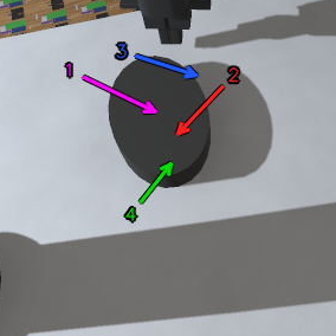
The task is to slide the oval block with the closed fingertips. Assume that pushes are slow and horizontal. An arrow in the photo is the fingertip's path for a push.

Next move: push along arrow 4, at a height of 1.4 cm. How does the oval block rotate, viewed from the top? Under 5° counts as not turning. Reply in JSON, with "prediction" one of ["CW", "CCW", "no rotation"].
{"prediction": "CCW"}
